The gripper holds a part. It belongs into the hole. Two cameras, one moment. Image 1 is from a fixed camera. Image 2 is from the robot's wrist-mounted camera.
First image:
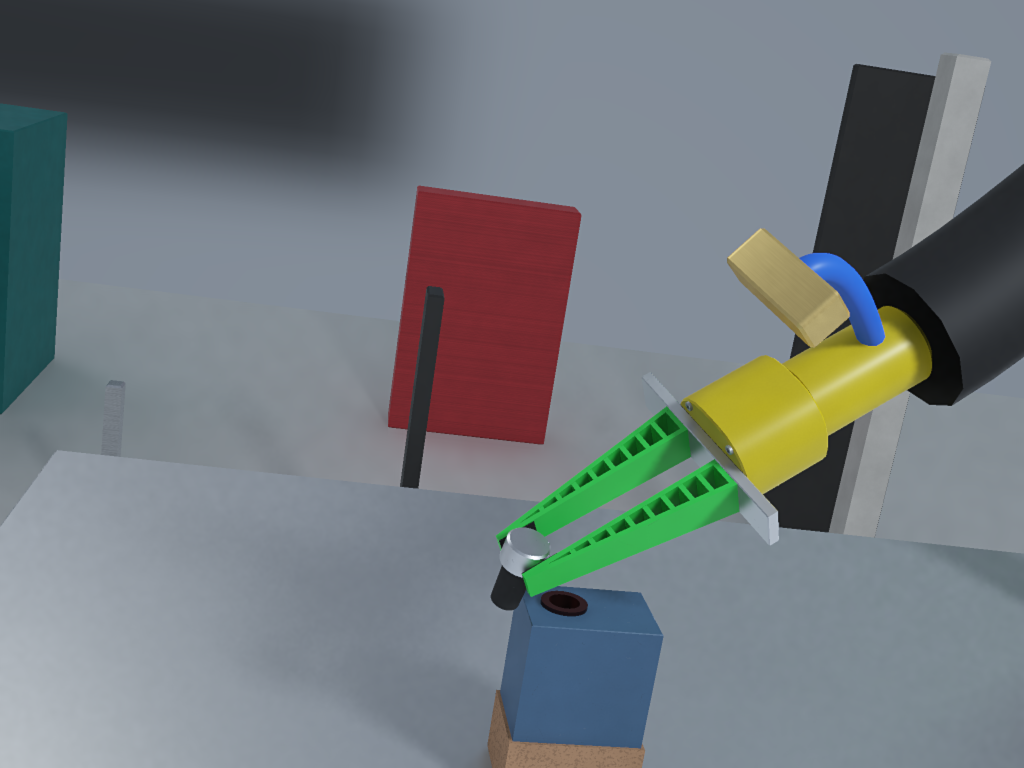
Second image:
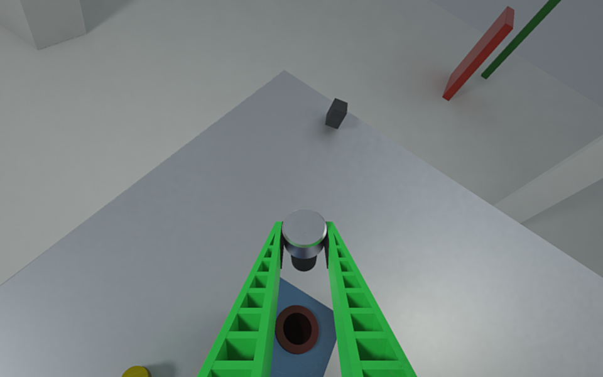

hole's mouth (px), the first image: (564, 601)
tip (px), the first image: (504, 599)
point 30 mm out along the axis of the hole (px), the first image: (574, 547)
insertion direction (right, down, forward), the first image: [-0.15, 0.95, 0.27]
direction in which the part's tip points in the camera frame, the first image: [-0.31, 0.80, 0.52]
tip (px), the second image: (303, 259)
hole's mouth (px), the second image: (297, 328)
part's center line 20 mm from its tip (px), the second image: (304, 244)
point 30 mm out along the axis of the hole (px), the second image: (318, 314)
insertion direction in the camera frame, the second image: [-0.33, 0.56, 0.76]
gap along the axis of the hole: 5.5 mm
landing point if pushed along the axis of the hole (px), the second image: (300, 263)
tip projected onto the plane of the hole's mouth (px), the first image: (503, 609)

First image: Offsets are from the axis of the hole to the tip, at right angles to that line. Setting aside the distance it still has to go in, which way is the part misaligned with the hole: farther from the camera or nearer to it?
Nearer

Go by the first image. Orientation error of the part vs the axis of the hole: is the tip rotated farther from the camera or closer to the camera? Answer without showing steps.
farther

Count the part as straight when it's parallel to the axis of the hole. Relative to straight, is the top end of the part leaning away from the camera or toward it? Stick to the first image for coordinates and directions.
It leans 16 degrees toward the camera.

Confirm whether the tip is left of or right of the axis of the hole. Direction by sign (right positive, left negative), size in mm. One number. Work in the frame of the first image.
-29.5

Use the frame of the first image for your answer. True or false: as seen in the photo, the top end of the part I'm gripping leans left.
False

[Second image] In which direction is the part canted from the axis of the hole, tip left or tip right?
right

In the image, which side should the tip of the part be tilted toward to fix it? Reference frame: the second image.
Left

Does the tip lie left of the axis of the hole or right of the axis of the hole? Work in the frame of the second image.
right

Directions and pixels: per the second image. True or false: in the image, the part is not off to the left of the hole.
True
